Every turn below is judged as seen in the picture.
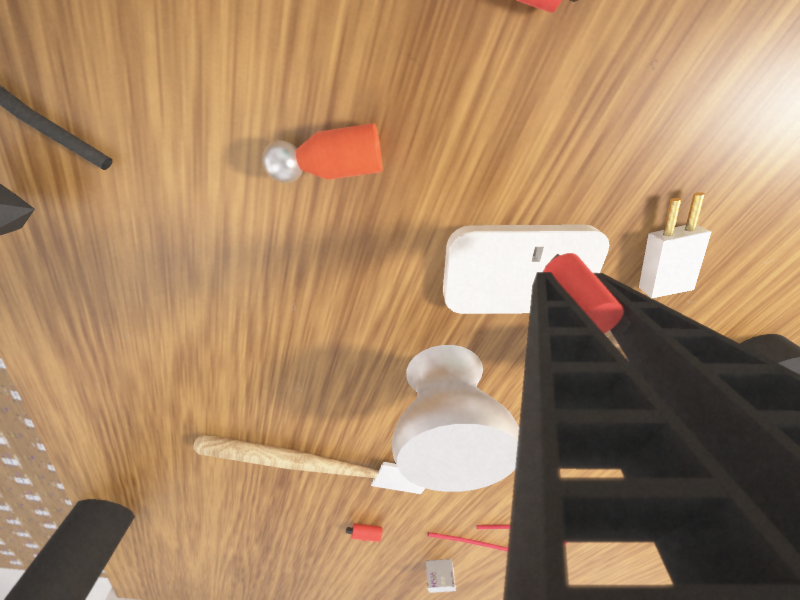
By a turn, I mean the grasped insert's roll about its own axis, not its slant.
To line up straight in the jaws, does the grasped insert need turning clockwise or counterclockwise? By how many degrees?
26.2° counterclockwise
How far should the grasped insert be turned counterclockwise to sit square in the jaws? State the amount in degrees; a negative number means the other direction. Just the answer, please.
26.2
